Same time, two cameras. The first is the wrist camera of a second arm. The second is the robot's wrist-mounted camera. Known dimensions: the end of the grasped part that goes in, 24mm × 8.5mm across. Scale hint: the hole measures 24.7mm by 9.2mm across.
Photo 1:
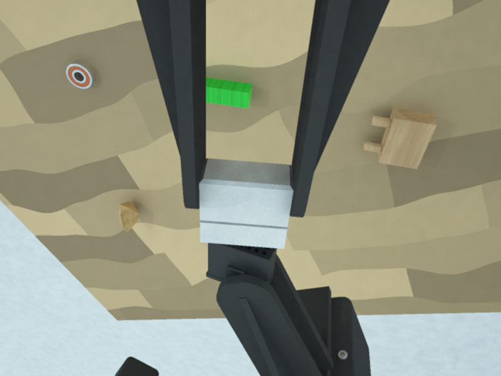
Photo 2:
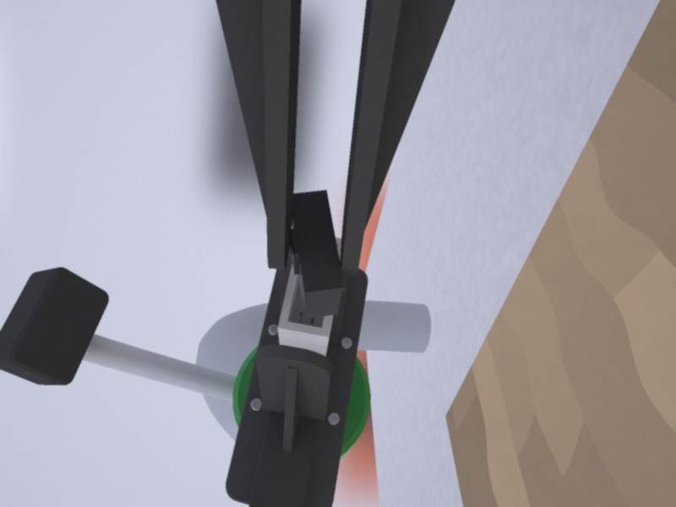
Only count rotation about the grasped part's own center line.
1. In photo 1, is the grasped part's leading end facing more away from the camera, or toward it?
toward

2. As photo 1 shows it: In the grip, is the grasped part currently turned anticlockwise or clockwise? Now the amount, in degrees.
13° clockwise
